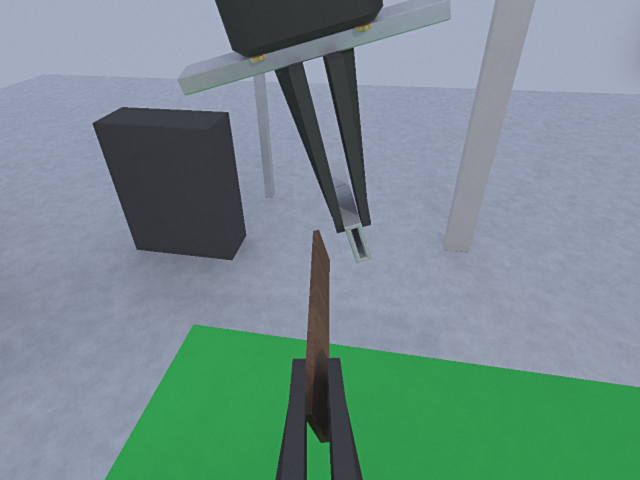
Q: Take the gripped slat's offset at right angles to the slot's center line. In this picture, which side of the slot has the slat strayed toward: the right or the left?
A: It has strayed toward the left.

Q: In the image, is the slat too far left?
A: Yes

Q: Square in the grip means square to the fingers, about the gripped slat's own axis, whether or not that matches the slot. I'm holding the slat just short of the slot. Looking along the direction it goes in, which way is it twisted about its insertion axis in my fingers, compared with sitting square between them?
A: Counterclockwise

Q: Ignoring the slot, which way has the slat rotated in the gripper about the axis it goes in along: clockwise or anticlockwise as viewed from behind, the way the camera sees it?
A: anticlockwise

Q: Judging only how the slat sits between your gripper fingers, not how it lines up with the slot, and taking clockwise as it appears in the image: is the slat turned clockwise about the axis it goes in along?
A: No

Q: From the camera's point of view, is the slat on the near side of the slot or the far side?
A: The near side.

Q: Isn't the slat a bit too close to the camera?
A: Yes

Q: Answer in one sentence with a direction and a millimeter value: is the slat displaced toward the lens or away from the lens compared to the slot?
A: It is displaced 5.6 mm toward the lens.

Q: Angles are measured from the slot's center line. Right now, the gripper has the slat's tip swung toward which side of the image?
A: Right
